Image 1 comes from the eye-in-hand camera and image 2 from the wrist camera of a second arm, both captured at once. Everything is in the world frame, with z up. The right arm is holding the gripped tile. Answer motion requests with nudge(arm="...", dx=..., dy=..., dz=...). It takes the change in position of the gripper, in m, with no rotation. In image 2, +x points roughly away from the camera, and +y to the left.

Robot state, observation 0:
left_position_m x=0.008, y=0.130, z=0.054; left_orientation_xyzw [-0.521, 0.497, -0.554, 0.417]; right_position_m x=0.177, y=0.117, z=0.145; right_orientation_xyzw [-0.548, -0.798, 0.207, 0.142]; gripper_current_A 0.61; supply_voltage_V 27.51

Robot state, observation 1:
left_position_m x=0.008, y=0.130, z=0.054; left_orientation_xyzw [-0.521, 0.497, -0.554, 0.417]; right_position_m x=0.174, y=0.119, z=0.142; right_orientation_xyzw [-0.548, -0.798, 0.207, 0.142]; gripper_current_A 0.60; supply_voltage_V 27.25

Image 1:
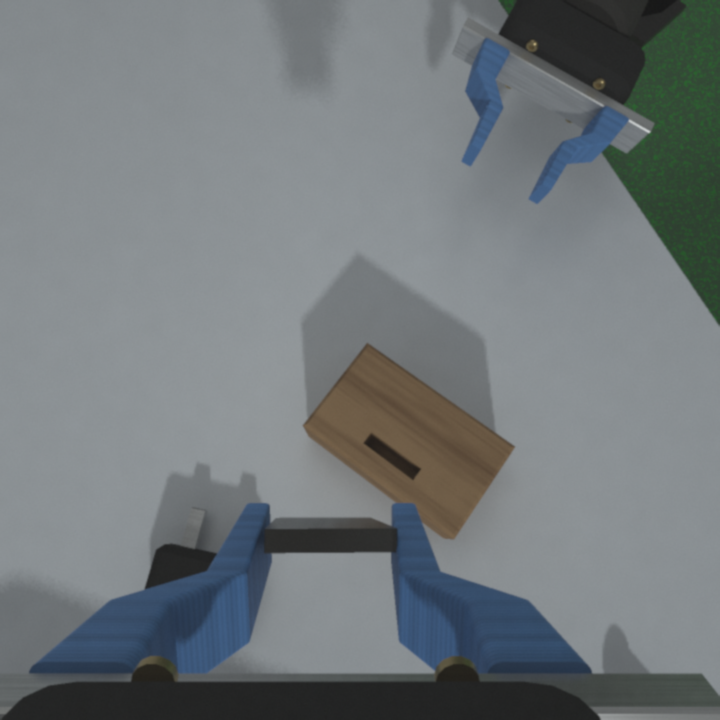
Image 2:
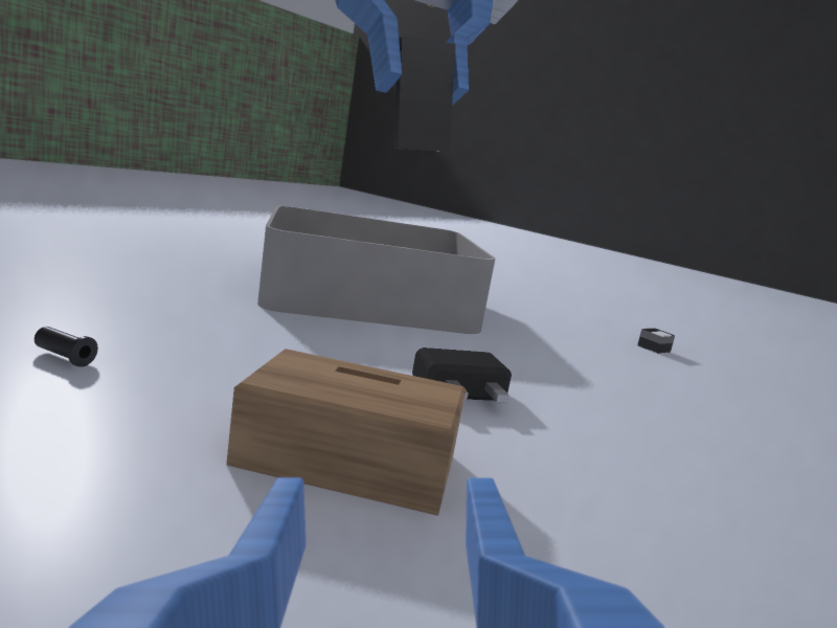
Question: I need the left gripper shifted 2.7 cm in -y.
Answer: nudge(arm="left", dx=0.000, dy=-0.027, dz=0.000)
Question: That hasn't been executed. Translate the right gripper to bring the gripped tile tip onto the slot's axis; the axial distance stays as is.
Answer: nudge(arm="right", dx=-0.035, dy=0.011, dz=0.000)
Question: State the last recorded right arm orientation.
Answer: [-0.548, -0.798, 0.207, 0.142]
